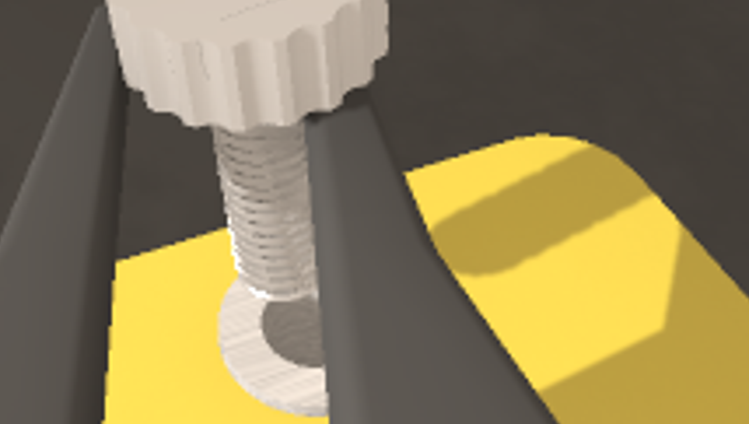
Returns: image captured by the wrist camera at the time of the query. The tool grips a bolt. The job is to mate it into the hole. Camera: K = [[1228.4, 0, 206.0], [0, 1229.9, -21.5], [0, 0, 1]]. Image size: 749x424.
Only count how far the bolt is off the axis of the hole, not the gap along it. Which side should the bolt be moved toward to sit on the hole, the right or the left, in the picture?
right
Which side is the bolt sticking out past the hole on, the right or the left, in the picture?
left
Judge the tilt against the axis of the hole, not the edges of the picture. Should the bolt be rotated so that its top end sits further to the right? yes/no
yes
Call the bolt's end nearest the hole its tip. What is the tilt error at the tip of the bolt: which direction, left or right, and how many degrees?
Right, 5°
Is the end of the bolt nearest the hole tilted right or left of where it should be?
right
